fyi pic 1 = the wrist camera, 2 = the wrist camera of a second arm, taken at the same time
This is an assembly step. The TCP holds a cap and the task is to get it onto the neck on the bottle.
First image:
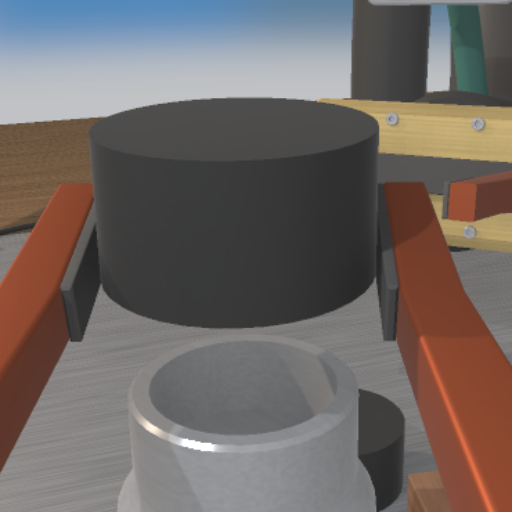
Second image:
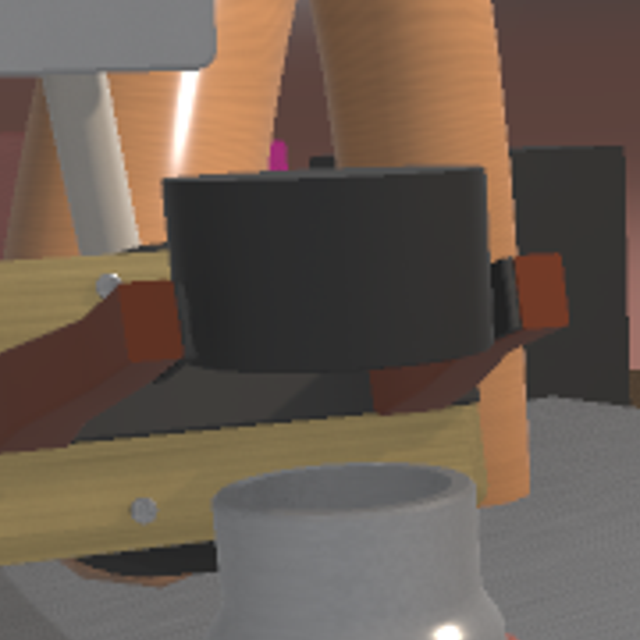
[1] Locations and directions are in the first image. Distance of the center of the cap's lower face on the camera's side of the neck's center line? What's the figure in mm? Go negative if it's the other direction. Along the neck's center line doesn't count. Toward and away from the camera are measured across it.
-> -1.6
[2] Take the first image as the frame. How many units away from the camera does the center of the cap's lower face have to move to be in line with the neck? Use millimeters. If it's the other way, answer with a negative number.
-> -1.6
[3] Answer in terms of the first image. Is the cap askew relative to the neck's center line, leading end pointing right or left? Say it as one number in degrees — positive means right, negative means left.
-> 0
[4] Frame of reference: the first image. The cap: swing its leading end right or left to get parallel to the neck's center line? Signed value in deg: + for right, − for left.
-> 0
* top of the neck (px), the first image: (243, 383)
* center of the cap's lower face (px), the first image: (239, 269)
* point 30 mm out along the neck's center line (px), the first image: (238, 211)
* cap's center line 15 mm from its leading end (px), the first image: (236, 180)
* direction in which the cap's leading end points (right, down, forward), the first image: [0.01, 0.95, 0.31]
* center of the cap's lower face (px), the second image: (338, 350)
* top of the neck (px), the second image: (344, 486)
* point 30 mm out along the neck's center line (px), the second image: (327, 274)
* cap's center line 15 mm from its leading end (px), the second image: (330, 240)
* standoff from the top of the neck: 19.6 mm
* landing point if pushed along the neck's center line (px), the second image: (349, 488)
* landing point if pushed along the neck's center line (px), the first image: (242, 378)
